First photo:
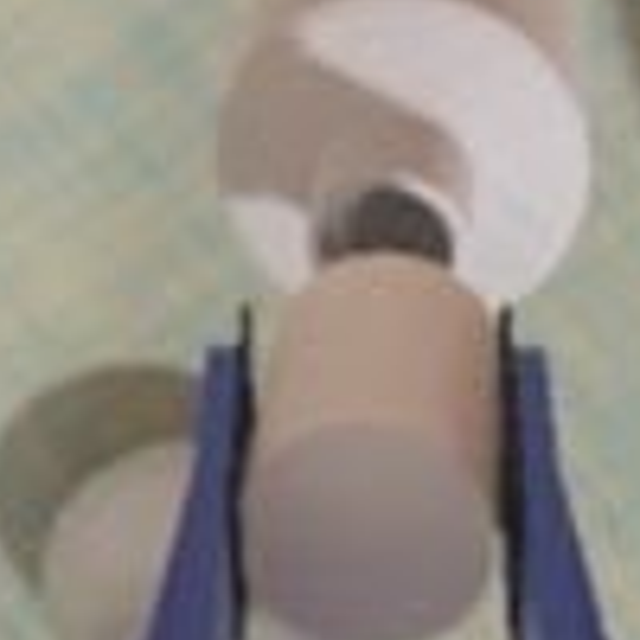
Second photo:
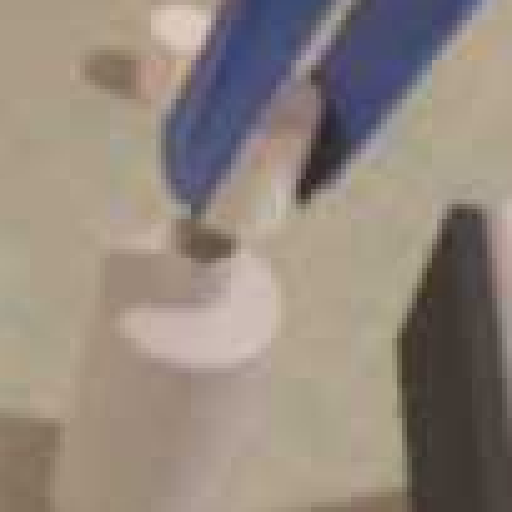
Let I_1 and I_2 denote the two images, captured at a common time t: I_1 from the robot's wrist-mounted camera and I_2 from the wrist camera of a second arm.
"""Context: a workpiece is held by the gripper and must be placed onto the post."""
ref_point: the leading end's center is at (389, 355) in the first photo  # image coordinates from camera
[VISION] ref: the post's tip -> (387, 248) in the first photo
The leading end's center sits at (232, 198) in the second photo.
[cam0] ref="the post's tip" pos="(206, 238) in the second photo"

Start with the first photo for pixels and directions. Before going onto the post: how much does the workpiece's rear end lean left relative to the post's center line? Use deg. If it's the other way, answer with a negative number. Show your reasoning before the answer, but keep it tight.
Leading end at (389, 355)
20 mm back along its center line: (366, 531)
If it were straight, that would be at (366, 531)
The difference has a component of 0.0 px left
At about 16.42 px/mm, that's 0.0 / 16.42 = 0.0 mm
Its rear end leans asin(0.0 / 20) = 0° that way
Final answer: 0
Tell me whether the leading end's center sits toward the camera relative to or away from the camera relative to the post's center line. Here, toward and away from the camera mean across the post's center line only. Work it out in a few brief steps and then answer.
The first photo: leading end at (389, 355), post at (387, 248)
The second photo: leading end at (232, 198), post at (206, 238)
Let g be the gap along the axis, d the offset away from the first photo's camera, and s the offset to the right in the first photo
s ≈ 1.2 mm
In the first photo it looks 7.1 mm out along the axis: 0.48 g + 0.88 d - 0.01 s = 7.1
In the second photo it looks 7.0 mm out along the axis: 0.69 g - 0.65 d + 0.32 s = 7.0
Solving: g = 11.4 mm, d = 1.9 mm
Final answer: away
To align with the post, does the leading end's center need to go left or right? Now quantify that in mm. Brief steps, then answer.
Leading end at (389, 355), post at (387, 248)
Gap along the axis ≈ 11.3 mm
Pushed straight on, it lands at (400, 273)
Its miss has a component of 15.8 px right
Scale that way ≈ 13.54 px/mm
Offset = 15.8 / 13.54 = 1.2 mm
Final answer: 1.2 mm left
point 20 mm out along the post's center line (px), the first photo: (365, 398)
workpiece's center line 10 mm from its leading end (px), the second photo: (247, 151)
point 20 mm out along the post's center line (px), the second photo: (234, 148)
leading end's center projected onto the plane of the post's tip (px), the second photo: (217, 247)
